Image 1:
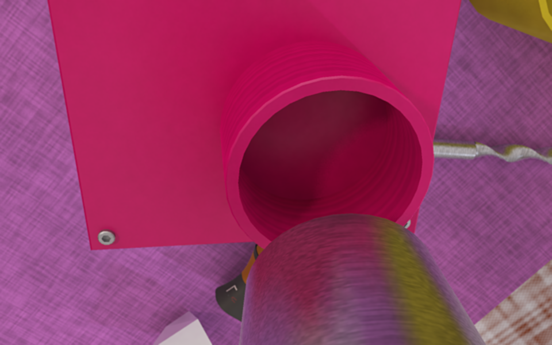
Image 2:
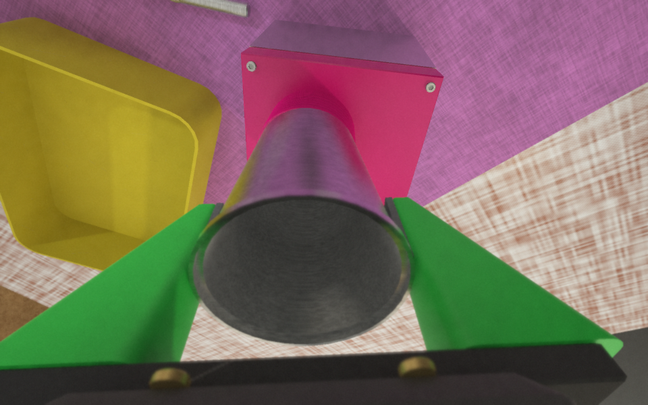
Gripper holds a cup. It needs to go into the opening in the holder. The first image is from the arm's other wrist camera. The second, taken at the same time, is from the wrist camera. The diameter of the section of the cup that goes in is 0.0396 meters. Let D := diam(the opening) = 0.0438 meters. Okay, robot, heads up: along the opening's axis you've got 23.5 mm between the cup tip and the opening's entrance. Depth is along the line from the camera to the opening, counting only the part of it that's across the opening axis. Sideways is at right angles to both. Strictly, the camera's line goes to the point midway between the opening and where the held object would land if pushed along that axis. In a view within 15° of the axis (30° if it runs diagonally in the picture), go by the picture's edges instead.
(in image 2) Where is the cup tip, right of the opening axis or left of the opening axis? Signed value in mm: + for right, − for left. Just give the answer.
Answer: 0.4
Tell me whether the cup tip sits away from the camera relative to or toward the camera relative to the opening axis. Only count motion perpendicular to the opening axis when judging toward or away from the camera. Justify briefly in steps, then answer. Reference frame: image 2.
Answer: Image 2: tip at (307, 155), opening at (305, 157)
Image 1: tip at (341, 293), opening at (331, 179)
Let g be the gap along the axis, d the offset away from image 2's camera, and s the offset to the right in image 2
s ≈ 0.4 mm
In image 2 it looks -0.9 mm out along the axis: 0.48 g + 0.88 d = -0.9
In image 1 it looks 22.1 mm out along the axis: 0.54 g - 0.7 d - 0.47 s = 22.1
Solving: g = 23.4 mm, d = -13.8 mm
Final answer: toward
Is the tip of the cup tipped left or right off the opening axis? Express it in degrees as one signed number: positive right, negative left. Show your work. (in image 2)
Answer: Tip at (307, 155)
50 mm back along its center line: (305, 239)
If it were straight, that would be at (288, 239)
The difference has a component of 16.4 px right
At about 3.65 px/mm, that's 16.4 / 3.65 = 4.5 mm
Its back end leans asin(4.5 / 50) = 5° that way, so its tip points left
Final answer: -5
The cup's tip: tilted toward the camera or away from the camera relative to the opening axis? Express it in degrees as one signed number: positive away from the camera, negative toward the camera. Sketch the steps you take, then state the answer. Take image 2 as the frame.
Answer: If it were straight, the cup would be seen about 28° from end-on
It's seen about 27° from end-on
Its back end leans 28 - 27 = 1° toward the camera, so its tip points away from the camera
Final answer: 1
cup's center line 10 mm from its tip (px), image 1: (349, 329)
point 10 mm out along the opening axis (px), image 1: (342, 202)
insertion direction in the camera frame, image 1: [-0.13, -0.48, 0.87]
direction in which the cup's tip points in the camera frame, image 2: [-0.04, -0.57, 0.82]
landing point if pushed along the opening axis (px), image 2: (312, 132)
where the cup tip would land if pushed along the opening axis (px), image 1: (317, 227)
